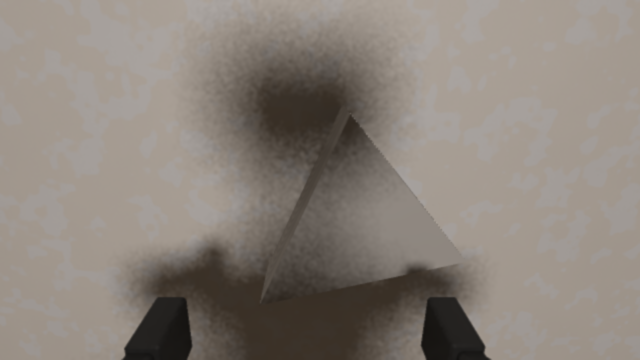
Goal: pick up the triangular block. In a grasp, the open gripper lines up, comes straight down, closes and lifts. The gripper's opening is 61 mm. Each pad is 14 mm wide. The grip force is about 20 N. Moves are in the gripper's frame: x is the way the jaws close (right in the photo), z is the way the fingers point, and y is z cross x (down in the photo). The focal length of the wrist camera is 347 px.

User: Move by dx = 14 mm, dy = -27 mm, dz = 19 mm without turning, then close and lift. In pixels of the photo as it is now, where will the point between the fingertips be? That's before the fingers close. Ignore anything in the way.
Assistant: (358, 200)

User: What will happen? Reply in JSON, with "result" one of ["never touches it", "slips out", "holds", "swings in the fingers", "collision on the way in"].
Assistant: {"result": "never touches it"}
